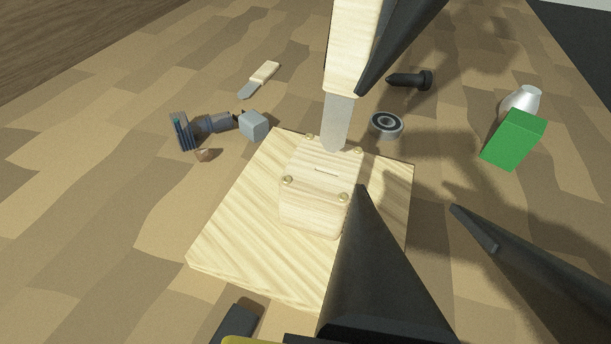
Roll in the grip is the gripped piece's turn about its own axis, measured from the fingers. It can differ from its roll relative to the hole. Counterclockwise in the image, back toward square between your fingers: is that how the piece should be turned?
No
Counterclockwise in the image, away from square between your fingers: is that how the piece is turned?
Yes
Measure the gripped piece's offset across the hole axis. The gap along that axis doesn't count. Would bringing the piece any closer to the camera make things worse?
Yes
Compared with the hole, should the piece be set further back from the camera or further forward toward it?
Further back
